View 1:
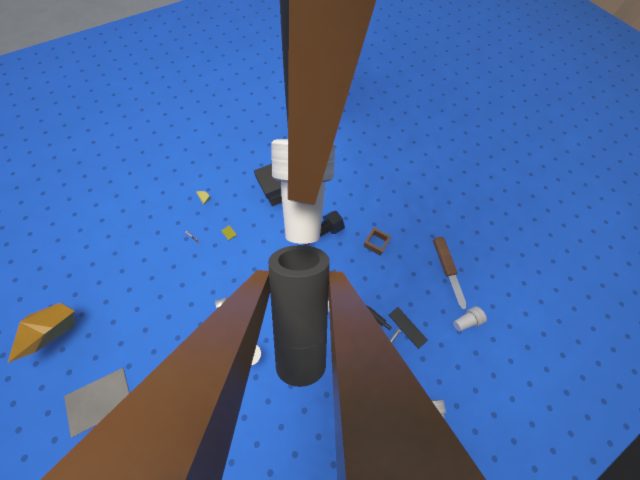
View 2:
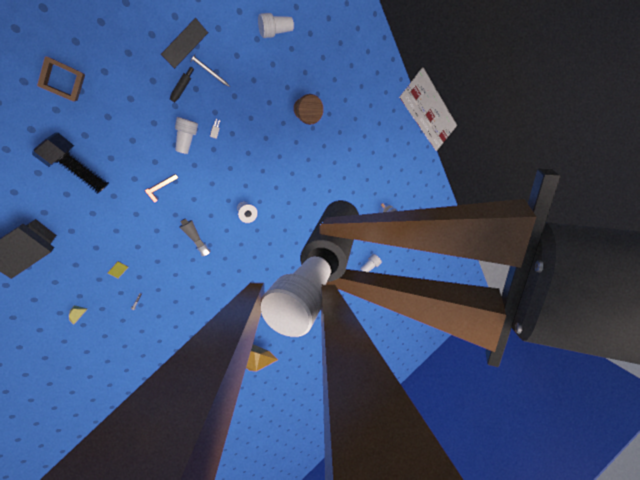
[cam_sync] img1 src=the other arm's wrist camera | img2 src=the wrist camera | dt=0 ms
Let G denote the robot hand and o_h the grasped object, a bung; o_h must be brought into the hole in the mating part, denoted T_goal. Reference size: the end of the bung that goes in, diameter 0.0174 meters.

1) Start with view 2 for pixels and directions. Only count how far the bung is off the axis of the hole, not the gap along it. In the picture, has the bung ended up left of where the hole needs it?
Yes

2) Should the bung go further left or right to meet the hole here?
right

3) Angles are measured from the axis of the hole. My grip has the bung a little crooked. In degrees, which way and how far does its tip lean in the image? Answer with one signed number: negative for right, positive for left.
-7.4°

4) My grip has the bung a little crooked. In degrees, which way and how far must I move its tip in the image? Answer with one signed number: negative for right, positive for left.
7.4°

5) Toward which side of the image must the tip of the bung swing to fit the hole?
Left

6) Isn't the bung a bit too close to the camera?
Yes
